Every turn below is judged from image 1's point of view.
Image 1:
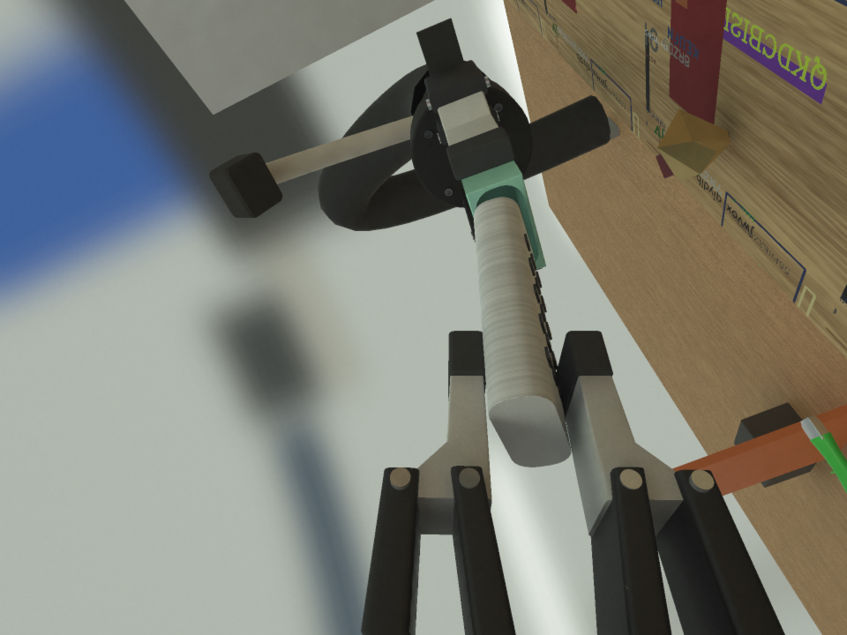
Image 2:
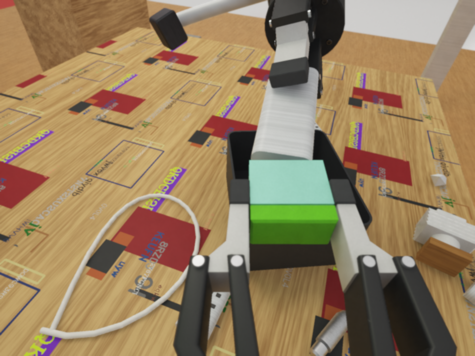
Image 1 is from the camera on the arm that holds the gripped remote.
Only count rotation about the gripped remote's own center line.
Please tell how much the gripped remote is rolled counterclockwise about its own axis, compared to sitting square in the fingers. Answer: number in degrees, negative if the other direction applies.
20
